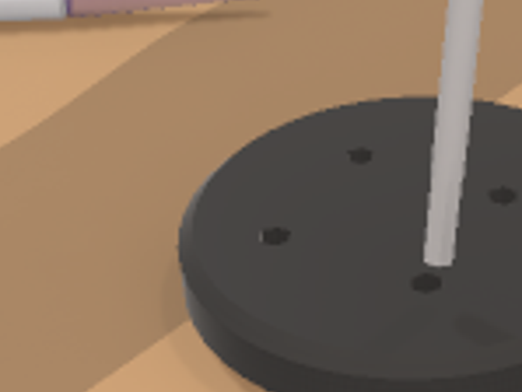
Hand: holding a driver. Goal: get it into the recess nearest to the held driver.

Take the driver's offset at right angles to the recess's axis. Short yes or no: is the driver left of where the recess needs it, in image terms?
No
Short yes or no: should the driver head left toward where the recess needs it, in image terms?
Yes
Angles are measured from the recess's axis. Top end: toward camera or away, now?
away
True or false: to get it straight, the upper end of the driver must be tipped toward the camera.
True
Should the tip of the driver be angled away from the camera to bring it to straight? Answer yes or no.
yes
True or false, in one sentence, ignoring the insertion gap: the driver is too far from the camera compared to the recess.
False, it is not too far from the camera.
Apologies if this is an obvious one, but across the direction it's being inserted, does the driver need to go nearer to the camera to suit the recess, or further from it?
further
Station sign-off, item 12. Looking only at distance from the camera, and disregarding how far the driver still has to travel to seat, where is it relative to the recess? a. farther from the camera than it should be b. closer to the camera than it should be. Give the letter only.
b
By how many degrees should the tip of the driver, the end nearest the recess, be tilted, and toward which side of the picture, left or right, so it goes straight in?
7° to the right
